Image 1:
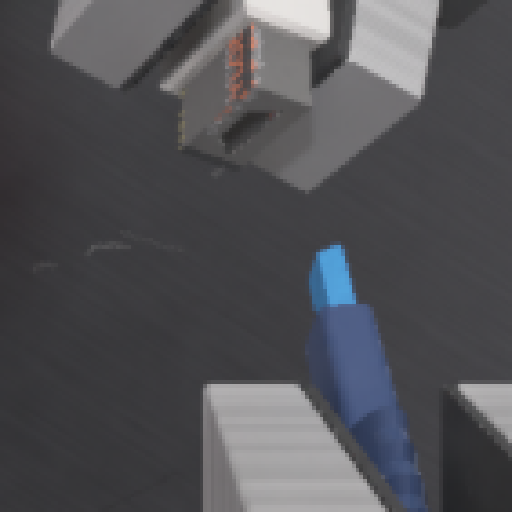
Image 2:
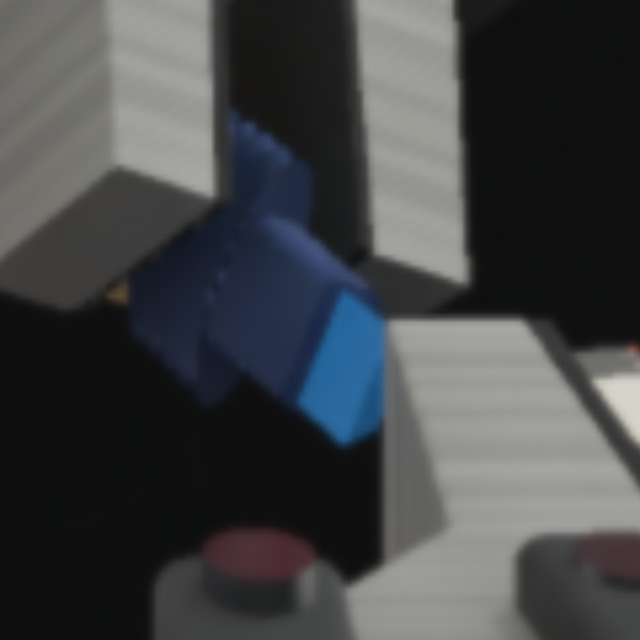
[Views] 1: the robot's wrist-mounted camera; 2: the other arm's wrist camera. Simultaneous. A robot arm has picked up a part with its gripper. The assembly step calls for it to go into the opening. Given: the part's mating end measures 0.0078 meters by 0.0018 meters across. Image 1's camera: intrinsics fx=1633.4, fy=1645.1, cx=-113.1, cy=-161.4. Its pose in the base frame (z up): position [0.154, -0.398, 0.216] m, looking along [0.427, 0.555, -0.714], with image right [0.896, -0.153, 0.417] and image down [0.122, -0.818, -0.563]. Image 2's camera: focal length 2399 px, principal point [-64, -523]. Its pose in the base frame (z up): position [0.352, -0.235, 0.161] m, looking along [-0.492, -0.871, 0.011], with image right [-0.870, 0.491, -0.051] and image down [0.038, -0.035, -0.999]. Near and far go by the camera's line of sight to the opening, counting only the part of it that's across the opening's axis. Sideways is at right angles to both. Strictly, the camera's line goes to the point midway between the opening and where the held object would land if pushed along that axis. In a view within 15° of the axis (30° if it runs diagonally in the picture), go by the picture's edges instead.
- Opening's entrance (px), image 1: [243, 130]
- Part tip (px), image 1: [322, 265]
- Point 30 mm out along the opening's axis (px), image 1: [249, 439]
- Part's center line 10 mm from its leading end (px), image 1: [347, 370]
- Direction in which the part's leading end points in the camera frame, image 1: [-0.03, -0.72, 0.69]
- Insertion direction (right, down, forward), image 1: [0.13, -0.72, 0.68]
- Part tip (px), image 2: [379, 390]
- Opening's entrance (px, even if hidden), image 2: [581, 465]
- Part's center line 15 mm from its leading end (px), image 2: [268, 294]
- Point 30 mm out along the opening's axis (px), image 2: [387, 292]
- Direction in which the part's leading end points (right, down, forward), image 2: [0.33, 0.08, -0.94]
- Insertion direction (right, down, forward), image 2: [0.19, 0.00, -0.98]
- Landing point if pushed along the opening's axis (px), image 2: [456, 468]
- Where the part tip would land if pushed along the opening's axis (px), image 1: [316, 153]
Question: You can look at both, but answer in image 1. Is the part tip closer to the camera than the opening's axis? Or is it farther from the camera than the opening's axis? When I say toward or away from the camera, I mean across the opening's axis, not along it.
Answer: Farther
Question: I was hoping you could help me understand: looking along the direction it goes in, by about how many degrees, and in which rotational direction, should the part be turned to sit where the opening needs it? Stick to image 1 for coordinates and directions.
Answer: 22.9° clockwise
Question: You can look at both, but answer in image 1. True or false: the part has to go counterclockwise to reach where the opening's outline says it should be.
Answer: False.
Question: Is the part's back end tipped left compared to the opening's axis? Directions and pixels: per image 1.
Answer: No
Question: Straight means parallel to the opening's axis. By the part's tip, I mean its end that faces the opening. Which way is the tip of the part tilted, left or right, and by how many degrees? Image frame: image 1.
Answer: Left, 9.4 degrees
